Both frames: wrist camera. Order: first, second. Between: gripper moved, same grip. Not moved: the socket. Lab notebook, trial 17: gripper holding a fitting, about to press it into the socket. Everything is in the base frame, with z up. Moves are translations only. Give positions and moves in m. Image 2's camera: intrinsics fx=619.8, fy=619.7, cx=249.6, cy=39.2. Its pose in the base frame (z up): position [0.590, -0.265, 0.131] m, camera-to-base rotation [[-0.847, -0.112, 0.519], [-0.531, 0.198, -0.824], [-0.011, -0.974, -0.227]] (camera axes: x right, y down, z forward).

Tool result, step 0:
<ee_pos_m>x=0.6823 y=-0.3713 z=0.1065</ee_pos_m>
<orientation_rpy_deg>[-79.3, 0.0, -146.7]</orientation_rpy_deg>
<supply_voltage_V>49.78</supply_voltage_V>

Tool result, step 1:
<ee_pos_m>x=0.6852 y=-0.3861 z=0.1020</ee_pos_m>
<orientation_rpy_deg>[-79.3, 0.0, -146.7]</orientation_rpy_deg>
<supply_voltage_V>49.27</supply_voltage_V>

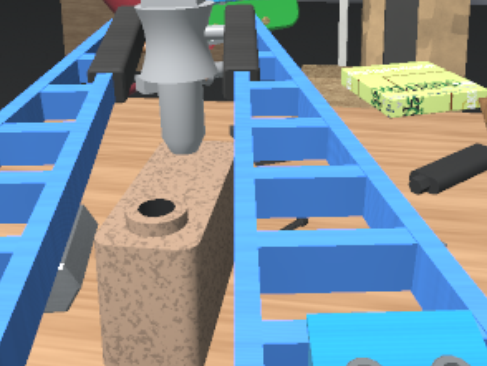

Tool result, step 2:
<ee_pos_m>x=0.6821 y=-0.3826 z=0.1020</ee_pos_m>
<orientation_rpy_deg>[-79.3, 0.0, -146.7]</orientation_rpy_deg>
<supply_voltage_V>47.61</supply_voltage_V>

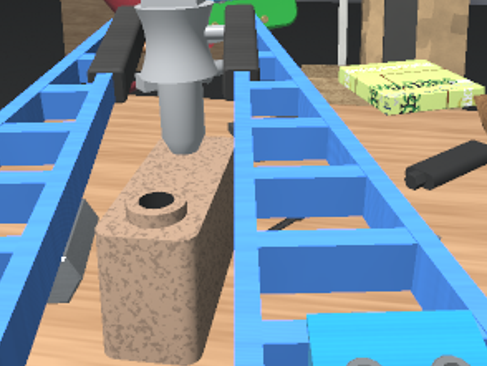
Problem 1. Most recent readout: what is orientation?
[-79.3, 0.0, -146.7]
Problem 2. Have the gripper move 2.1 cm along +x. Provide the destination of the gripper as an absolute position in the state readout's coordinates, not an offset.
x=0.7031 y=-0.3826 z=0.1020
